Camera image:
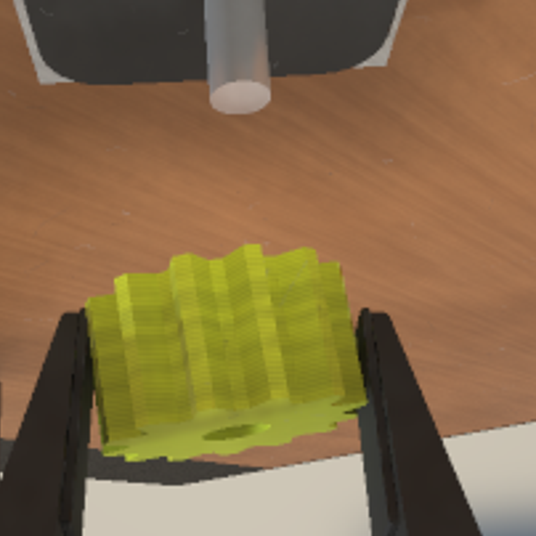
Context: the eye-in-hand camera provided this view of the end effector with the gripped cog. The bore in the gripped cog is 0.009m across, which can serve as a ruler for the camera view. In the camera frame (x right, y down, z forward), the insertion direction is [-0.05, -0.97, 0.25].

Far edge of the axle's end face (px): (240, 114)
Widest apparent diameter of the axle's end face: 61 px
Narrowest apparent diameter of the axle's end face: 33 px
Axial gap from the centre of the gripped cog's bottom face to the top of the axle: 29 mm
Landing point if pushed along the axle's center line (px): (201, 107)

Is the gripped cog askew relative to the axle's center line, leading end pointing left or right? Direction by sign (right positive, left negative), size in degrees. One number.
-6

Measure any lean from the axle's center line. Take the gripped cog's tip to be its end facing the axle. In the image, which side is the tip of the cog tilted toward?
Left

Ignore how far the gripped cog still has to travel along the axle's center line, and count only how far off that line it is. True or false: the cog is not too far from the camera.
False

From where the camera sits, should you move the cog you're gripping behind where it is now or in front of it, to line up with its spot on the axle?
In front
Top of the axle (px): (240, 98)
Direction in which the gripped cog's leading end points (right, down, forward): [-0.16, -0.96, 0.24]
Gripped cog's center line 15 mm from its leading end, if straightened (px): (218, 406)

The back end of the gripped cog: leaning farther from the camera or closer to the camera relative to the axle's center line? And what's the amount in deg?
Farther, 1°
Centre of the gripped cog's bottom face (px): (212, 297)
